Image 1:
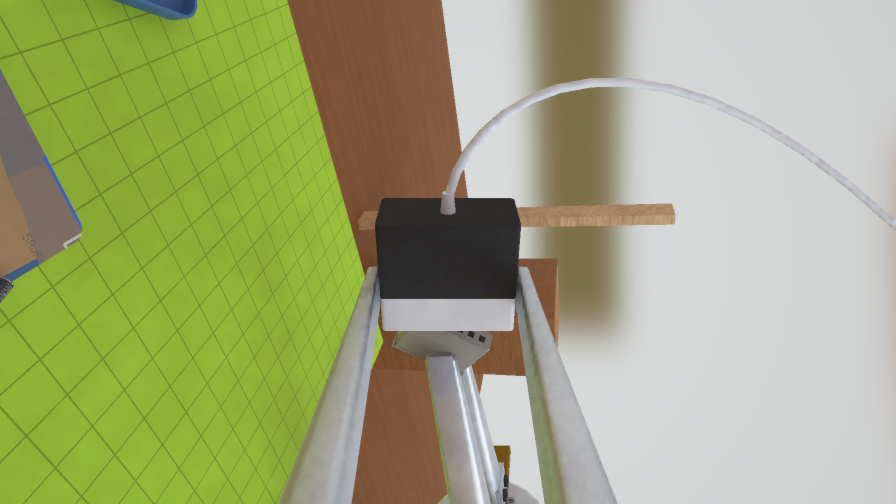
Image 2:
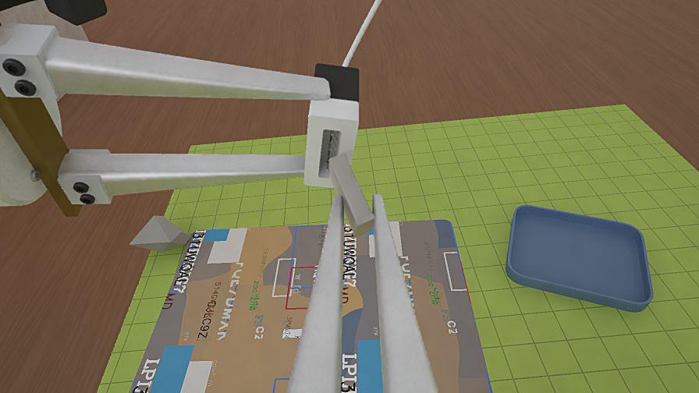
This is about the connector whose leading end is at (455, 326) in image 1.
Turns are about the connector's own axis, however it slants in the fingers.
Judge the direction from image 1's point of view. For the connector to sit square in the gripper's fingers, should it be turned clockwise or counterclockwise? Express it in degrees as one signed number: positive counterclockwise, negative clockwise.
-3
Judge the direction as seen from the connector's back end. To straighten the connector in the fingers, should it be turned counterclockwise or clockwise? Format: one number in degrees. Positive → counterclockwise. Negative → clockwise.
3
